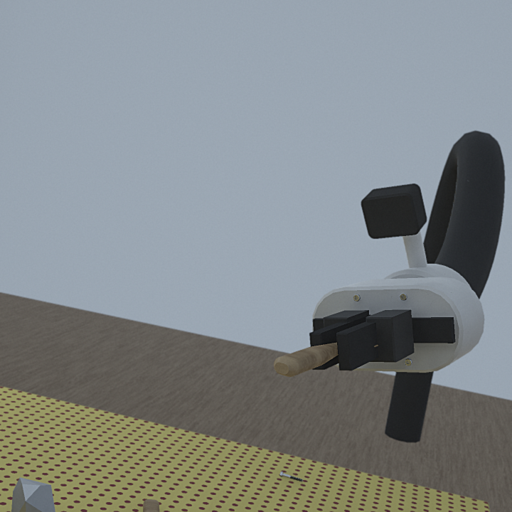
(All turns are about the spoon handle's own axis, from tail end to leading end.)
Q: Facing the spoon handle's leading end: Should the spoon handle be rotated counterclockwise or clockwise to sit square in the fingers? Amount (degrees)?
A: 14° counterclockwise
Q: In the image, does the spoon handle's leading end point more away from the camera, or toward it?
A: toward
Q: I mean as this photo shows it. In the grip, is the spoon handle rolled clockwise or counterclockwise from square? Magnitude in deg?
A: 14° clockwise
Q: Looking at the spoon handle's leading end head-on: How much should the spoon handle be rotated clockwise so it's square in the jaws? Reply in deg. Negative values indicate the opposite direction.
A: -14
